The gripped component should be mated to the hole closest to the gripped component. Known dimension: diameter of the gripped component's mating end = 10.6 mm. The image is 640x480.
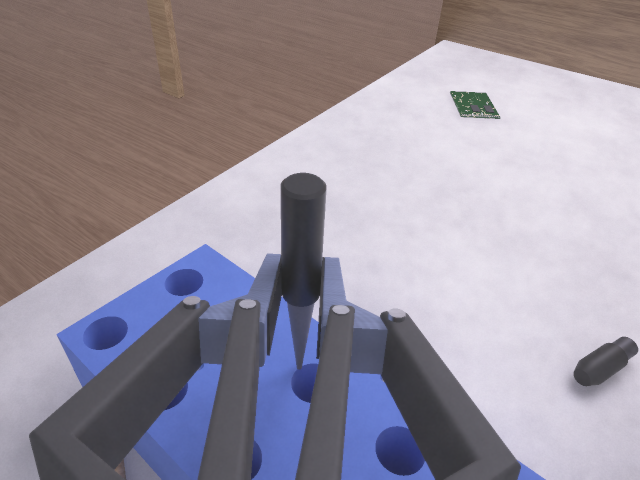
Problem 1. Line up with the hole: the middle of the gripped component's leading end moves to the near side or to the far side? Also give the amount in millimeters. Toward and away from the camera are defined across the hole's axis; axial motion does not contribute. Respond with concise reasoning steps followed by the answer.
Lower end at [299, 367], hole at [313, 382]
Gap along the axis ≈ 0.1 mm
Pushed straight in, it lands at [299, 367]
Its miss has a component of 14.4 px to the far side
Scale that way ≈ 2.13 px/mm
Offset = 14.4 / 2.13 = 6.8 mm
Answer: Near side, 6.8 mm
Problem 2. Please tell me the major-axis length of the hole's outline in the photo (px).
45 px
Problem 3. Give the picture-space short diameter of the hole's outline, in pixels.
39 px
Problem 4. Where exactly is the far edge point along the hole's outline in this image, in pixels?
[314, 363]
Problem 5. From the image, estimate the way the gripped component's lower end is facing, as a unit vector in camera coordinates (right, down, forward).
[-0.04, 0.76, 0.65]
